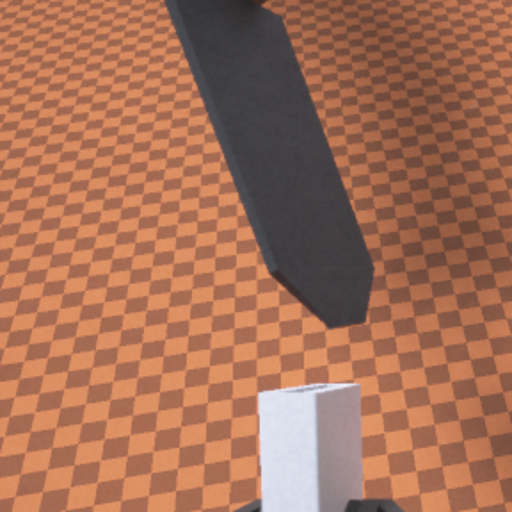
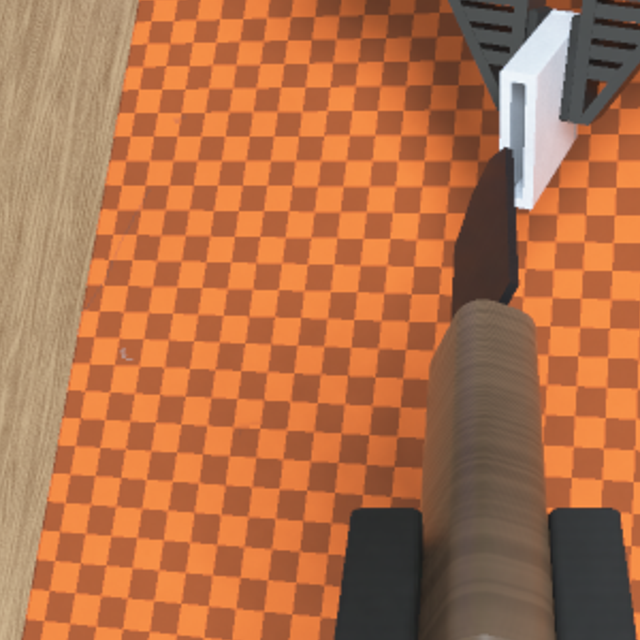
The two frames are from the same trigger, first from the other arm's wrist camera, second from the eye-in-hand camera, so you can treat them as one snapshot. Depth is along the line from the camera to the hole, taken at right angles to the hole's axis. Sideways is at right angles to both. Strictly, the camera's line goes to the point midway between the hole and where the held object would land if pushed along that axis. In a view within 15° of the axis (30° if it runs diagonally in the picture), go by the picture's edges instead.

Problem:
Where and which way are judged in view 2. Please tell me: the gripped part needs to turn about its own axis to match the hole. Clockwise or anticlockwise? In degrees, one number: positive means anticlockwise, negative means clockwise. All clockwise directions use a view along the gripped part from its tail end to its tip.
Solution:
23.5
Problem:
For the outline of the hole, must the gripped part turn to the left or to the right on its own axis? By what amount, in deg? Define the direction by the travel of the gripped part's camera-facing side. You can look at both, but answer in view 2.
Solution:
left, 23.5 deg
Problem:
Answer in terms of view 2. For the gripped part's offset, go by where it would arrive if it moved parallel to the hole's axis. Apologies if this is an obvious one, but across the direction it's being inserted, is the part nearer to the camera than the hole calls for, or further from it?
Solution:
further
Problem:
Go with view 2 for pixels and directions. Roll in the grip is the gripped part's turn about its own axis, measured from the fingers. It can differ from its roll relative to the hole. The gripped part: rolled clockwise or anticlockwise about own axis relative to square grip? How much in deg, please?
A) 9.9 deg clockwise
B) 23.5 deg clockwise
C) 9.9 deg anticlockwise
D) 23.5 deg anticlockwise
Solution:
B
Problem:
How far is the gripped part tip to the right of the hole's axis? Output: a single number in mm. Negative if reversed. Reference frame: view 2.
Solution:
-1.4
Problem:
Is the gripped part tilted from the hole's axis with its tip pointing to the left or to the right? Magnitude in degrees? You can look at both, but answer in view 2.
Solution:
left, 17.5 deg
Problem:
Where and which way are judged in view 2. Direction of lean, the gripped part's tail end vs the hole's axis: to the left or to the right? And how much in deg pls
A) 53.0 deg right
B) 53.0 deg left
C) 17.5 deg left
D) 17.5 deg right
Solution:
D
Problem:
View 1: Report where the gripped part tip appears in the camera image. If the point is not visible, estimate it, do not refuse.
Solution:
(348, 325)
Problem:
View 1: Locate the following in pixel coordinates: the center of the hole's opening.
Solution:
(317, 387)
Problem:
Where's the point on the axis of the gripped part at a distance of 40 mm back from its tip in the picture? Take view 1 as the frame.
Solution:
(241, 42)
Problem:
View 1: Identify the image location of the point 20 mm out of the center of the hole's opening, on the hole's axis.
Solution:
(313, 236)
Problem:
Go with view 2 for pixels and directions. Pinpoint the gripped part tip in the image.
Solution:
(482, 176)
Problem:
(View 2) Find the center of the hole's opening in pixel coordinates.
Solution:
(517, 142)
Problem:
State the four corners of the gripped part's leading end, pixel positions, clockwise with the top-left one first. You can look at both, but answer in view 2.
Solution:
(489, 158), (493, 160), (476, 194), (472, 192)
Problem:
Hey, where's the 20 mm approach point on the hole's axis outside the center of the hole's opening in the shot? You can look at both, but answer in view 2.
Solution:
(479, 194)
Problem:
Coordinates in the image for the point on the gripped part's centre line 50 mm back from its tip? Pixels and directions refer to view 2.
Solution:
(482, 354)
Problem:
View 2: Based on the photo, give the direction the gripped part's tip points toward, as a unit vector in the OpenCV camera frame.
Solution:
[0.00, -0.58, 0.82]
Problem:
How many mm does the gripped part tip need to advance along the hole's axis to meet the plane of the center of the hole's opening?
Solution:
8.4 mm
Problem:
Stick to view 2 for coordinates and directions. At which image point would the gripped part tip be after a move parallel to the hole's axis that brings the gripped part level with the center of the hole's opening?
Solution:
(498, 155)
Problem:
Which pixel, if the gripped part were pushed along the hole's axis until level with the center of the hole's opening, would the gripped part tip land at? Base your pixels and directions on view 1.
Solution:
(349, 386)
